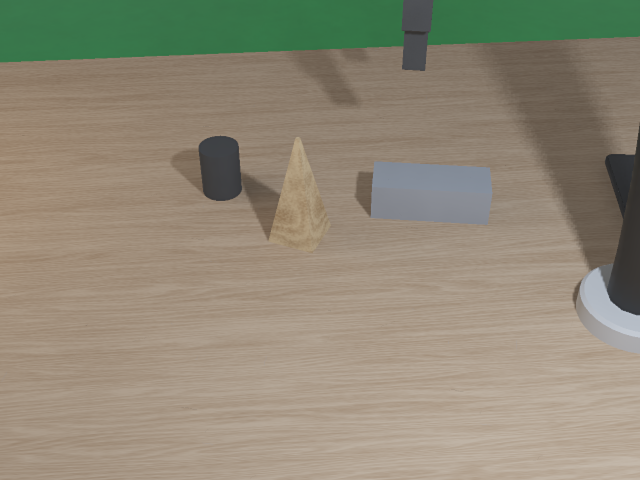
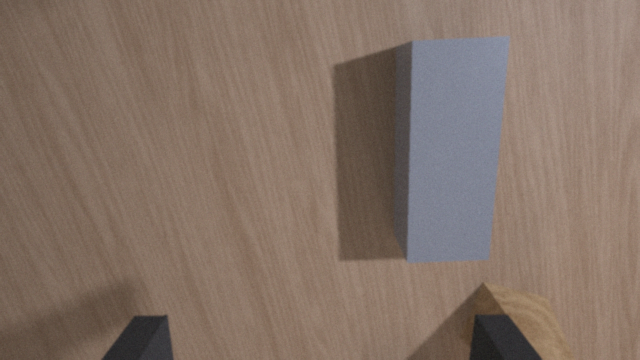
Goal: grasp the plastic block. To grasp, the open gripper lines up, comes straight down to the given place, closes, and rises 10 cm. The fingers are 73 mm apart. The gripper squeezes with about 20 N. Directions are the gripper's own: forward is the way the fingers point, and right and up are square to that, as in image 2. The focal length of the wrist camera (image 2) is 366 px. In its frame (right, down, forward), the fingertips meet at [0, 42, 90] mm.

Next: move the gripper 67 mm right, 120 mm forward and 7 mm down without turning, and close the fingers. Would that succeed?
Yes.

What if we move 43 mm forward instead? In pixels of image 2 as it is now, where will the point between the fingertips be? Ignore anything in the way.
[321, 262]

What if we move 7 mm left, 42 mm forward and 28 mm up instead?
[298, 189]
